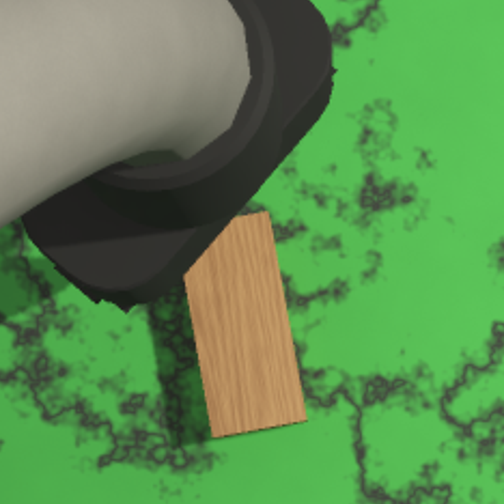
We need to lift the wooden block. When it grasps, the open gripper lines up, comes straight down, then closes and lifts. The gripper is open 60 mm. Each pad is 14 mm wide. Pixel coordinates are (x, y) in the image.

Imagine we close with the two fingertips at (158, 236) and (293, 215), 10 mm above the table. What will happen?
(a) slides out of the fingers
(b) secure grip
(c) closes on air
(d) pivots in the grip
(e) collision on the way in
b
